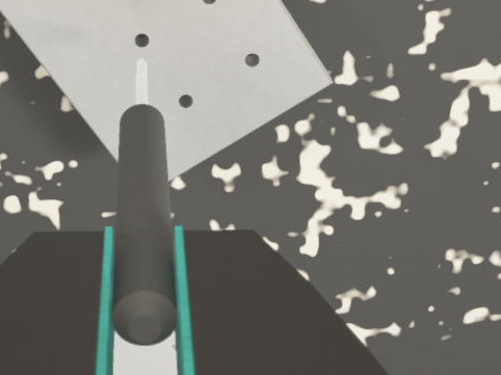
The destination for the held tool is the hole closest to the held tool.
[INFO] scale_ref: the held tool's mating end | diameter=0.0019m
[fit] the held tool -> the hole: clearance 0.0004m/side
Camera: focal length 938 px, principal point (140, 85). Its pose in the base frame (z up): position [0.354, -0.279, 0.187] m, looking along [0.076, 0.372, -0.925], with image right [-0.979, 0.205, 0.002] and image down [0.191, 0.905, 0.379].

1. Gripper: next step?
It's lined up and straight, so guide it straight in.

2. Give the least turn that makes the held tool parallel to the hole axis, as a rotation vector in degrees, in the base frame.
[0, 0, 0]

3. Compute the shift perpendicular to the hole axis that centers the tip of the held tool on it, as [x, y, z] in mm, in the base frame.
[-0.1, 0.4, 0.0]

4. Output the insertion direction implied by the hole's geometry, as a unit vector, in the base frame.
[0.00, 0.00, -1.00]

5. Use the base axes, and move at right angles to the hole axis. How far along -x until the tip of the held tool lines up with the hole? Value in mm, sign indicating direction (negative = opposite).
0

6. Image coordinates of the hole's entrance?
(141, 40)

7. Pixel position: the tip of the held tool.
(141, 58)

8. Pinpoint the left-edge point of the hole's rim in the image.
(134, 40)

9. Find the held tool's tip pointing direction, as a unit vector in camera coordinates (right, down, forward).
[0.00, -0.37, 0.93]

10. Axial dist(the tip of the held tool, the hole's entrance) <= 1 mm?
No

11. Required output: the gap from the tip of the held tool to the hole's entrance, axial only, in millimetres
11

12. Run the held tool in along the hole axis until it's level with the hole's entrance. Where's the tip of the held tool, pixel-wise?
(141, 38)

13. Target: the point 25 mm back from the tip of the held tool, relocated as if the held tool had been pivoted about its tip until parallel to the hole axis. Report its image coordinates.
(141, 115)

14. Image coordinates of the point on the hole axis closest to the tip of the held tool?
(142, 60)
